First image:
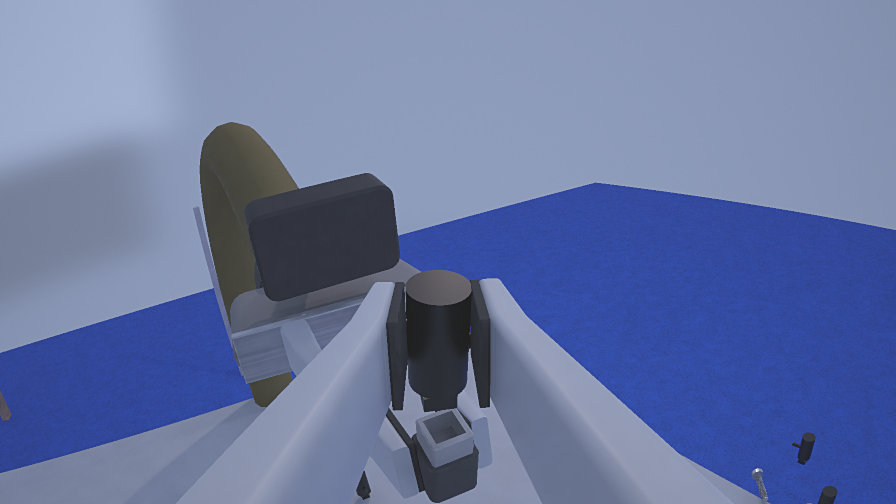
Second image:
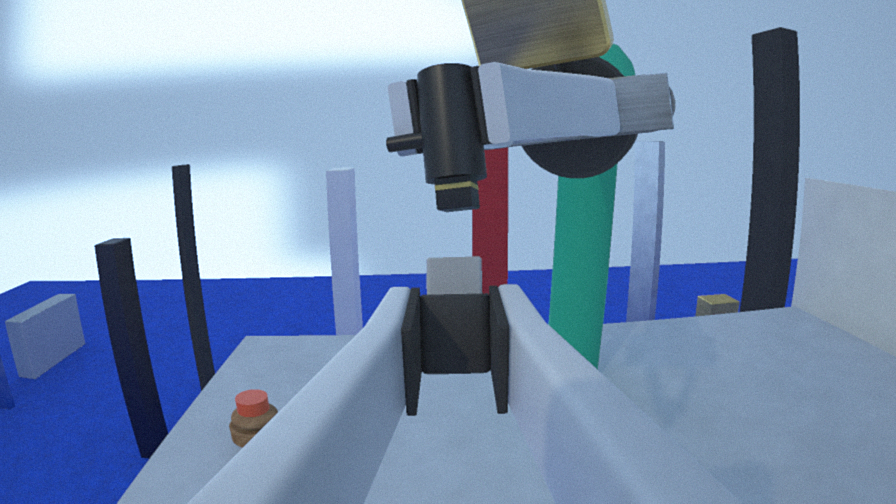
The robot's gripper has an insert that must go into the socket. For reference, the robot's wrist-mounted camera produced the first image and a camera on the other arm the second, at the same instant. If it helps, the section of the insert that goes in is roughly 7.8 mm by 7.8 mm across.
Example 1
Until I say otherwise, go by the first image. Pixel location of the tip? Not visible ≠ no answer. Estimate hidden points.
(437, 399)

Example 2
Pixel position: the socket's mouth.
(444, 426)

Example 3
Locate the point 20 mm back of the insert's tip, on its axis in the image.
(438, 331)

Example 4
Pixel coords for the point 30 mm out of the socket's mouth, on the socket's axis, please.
(442, 338)

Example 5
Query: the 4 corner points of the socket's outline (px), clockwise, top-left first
(422, 421), (451, 410), (466, 432), (436, 444)

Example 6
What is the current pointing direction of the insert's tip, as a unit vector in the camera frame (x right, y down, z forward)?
[-0.02, 0.89, 0.45]

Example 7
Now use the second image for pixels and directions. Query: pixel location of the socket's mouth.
(453, 258)

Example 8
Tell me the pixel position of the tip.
(458, 209)

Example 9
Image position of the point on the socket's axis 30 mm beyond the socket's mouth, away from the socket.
(450, 126)

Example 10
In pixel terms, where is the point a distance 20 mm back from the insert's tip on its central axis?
(450, 120)

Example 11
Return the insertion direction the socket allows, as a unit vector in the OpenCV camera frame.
[0.02, 1.00, -0.08]

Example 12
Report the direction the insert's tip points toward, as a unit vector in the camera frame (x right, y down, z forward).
[0.09, 1.00, -0.01]

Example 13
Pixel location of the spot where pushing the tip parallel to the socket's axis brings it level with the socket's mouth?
(460, 258)

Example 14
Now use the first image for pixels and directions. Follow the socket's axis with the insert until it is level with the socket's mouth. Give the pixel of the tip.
(438, 427)

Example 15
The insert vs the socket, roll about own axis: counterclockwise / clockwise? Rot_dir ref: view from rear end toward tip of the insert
clockwise

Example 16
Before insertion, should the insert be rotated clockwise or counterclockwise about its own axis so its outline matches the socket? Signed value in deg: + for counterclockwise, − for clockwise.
15

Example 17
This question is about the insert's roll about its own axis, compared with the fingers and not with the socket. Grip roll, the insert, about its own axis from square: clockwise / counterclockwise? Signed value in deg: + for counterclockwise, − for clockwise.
9

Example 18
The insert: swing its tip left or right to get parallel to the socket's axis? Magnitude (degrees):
2 deg right

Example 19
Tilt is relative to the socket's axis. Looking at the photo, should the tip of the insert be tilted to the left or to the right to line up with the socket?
To the right.

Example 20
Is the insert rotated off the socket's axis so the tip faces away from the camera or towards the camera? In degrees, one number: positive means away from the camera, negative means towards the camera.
-5

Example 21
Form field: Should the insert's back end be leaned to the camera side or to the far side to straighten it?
The back end should be leaned 5° to the camera side.

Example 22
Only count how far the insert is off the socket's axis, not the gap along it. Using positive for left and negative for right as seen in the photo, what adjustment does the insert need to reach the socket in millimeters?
-1.5 mm

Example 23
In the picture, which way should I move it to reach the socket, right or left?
right
